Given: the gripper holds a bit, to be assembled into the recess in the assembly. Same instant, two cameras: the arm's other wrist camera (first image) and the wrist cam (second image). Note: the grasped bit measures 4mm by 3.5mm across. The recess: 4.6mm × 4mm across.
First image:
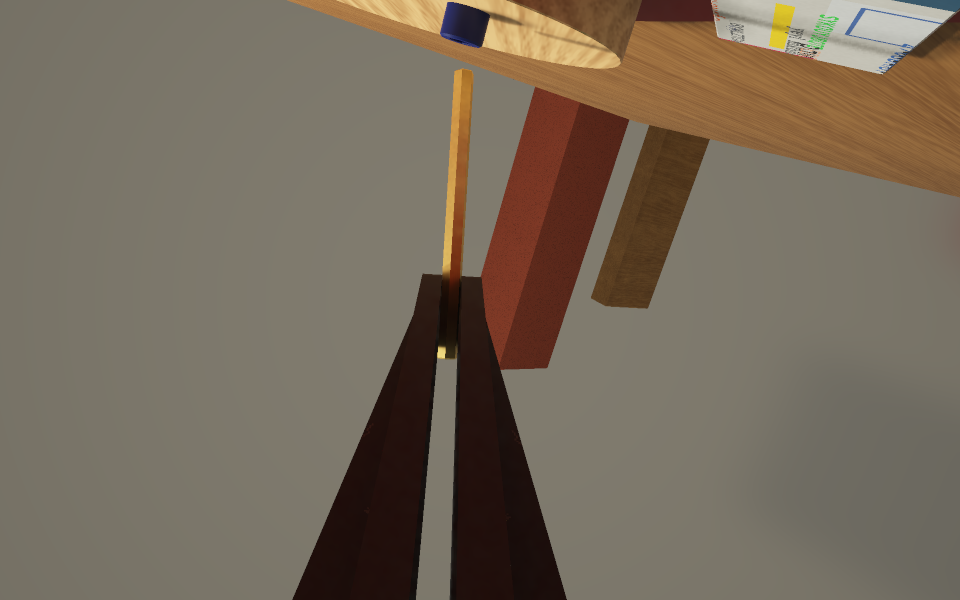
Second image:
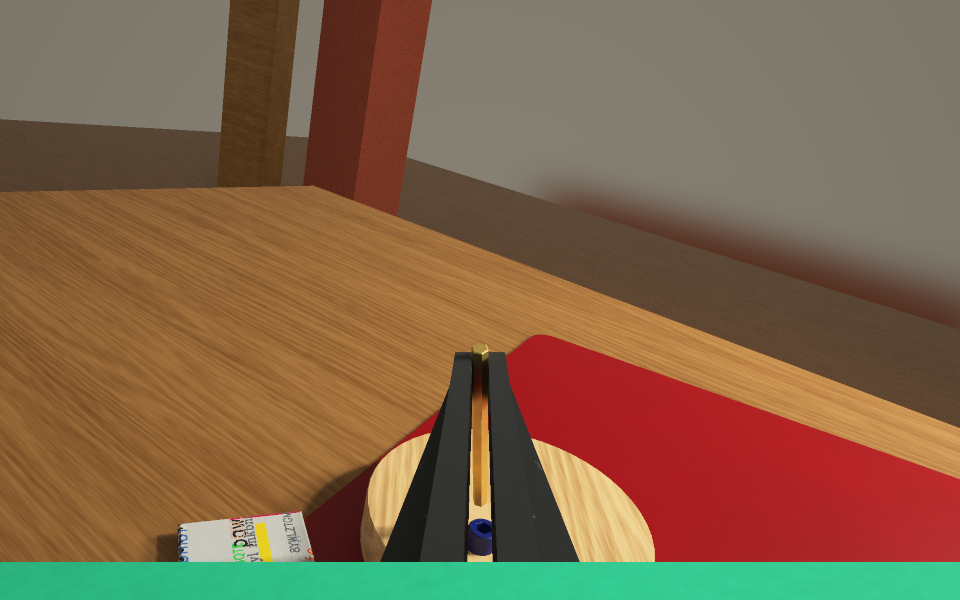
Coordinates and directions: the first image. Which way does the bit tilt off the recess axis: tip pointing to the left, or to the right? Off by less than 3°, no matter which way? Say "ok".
Left
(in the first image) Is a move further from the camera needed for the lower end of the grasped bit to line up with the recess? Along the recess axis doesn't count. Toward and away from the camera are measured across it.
No
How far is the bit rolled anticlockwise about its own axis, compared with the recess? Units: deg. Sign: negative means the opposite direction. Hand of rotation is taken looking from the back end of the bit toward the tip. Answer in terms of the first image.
9
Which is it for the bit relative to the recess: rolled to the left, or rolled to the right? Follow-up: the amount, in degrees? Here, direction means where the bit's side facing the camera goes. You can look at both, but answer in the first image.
Left, 9°
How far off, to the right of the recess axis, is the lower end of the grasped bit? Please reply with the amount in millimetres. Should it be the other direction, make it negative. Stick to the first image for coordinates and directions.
2.1
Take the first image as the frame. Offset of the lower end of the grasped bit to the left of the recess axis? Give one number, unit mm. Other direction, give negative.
-2.1
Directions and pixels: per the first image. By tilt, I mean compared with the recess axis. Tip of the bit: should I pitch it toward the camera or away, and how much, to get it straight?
Toward, 19°
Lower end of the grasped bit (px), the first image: (464, 72)
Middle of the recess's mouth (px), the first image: (460, 41)
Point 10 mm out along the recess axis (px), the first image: (447, 95)
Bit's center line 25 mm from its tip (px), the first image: (456, 197)
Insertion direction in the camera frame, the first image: [0.27, -0.93, -0.27]
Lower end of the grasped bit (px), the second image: (479, 501)
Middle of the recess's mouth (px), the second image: (483, 527)
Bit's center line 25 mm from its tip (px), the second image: (479, 441)
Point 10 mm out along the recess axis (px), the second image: (491, 497)
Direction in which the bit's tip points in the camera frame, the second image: [0.00, 0.79, 0.61]
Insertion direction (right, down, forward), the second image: [-0.20, 0.93, 0.32]
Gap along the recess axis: 4.7 mm
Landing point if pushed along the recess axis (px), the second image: (476, 515)
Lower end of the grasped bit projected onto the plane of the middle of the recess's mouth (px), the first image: (470, 47)
